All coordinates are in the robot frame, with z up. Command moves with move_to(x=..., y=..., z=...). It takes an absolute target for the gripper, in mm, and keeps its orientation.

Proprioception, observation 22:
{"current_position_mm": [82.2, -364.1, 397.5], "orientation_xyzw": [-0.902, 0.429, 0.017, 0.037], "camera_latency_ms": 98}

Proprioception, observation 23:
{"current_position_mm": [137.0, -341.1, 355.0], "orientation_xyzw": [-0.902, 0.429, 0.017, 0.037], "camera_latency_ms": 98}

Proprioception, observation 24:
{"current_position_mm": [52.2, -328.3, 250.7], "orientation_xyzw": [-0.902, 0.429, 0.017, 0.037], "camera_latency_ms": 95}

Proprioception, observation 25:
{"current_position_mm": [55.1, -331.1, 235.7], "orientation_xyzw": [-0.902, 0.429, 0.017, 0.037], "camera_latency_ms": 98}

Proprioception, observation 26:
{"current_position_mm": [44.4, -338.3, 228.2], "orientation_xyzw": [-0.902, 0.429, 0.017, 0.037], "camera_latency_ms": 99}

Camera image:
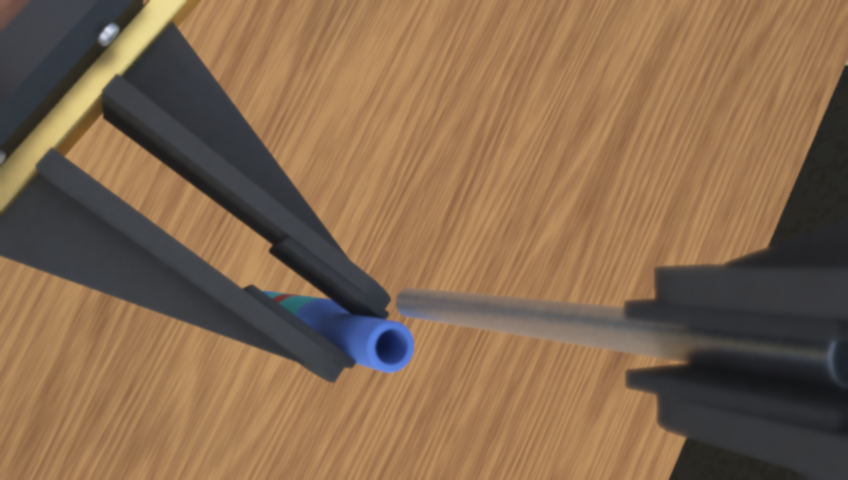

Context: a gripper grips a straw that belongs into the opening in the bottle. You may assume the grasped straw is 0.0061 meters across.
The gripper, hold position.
move_to(x=44.4, y=-338.3, z=228.2)
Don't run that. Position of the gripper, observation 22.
[82.2, -364.1, 397.5]
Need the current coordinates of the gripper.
[44.4, -338.3, 228.2]
